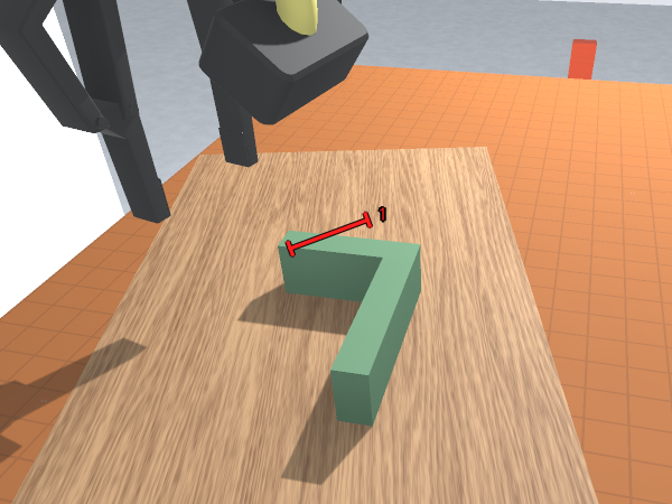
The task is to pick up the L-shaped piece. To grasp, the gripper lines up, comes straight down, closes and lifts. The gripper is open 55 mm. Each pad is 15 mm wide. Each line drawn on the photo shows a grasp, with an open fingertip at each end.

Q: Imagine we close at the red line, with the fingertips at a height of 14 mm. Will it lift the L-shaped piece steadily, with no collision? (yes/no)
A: no
